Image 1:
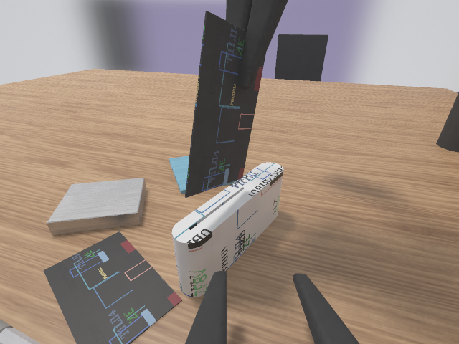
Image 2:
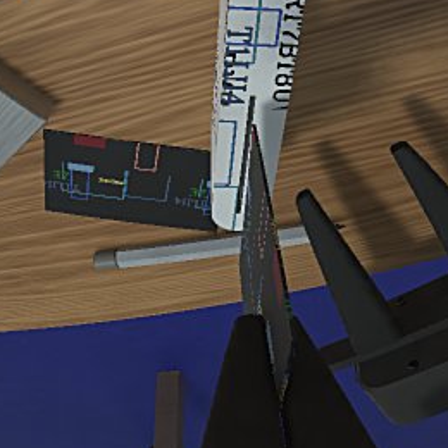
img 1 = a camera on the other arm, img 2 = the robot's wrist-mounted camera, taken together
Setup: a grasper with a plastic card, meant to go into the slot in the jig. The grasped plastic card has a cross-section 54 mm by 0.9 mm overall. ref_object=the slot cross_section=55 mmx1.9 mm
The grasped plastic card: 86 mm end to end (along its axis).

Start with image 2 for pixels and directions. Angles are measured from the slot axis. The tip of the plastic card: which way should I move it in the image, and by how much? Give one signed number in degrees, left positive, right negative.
-2°

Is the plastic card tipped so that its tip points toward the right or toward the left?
Its tip points toward the left.

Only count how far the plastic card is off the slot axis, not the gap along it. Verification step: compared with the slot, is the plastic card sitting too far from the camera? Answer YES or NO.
YES

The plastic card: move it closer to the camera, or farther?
Closer

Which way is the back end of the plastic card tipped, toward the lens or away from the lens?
Toward the lens

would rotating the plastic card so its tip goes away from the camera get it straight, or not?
no
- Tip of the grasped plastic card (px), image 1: [217, 186]
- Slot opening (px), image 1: [219, 206]
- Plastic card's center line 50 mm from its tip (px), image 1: [230, 102]
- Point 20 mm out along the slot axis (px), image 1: [219, 179]
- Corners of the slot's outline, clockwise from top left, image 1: [188, 228], [242, 187], [244, 188], [190, 229]
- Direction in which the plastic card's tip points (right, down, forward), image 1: [-0.16, 0.94, 0.32]
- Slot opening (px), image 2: [244, 160]
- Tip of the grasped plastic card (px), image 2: [246, 199]
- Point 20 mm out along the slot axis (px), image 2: [247, 204]
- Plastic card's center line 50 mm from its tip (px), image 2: [261, 308]
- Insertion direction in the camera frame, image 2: [0.01, -0.60, 0.80]
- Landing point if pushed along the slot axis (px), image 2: [244, 164]
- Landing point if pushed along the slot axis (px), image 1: [218, 207]

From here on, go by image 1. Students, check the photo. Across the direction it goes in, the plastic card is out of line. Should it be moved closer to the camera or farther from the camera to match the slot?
Farther

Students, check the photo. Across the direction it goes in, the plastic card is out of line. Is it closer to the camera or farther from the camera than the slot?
Closer
